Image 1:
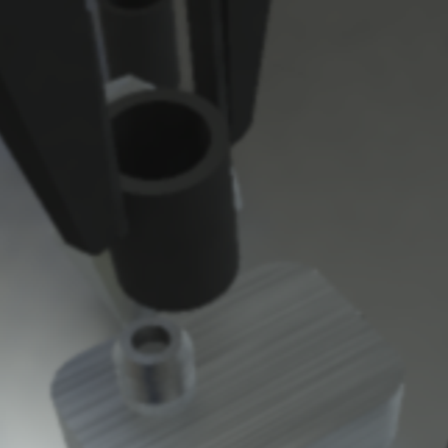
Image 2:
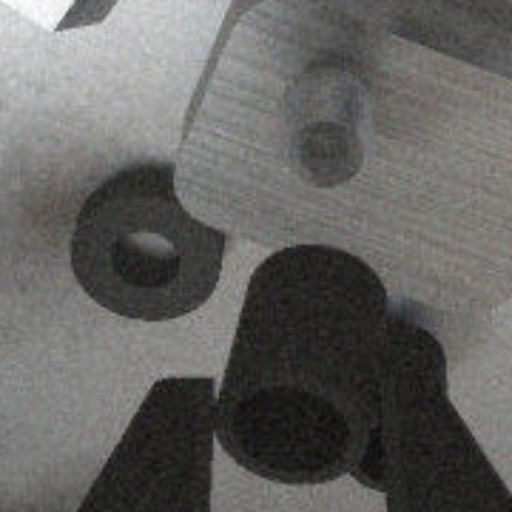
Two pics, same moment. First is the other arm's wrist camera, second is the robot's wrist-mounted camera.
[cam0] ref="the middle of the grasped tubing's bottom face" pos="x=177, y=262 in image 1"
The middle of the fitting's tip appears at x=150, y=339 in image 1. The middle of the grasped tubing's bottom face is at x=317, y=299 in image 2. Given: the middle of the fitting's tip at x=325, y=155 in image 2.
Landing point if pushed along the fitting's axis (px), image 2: x=321, y=204
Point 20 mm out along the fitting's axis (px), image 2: x=322, y=225

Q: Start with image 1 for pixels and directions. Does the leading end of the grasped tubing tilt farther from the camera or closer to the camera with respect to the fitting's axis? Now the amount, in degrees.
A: Farther, 6°

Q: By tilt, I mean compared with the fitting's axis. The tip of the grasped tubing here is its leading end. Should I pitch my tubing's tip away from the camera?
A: No.
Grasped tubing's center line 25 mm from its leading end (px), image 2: x=293, y=416

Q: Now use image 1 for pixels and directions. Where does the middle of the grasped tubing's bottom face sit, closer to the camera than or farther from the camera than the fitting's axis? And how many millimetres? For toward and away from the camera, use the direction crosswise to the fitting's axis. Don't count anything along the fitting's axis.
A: Closer, 6.7 mm
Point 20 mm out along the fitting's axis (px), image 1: x=138, y=264
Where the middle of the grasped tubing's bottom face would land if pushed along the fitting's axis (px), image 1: x=188, y=361

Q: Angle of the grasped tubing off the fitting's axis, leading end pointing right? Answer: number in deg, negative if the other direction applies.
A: 2

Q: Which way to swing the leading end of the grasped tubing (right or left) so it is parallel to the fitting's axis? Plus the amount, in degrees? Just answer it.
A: Left, 2°
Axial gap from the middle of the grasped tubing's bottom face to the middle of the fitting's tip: 25.7 mm

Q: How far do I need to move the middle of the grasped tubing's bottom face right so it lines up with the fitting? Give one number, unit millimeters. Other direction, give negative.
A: -6.6

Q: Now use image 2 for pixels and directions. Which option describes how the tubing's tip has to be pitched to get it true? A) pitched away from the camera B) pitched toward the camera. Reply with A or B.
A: A

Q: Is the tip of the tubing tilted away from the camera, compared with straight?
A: No
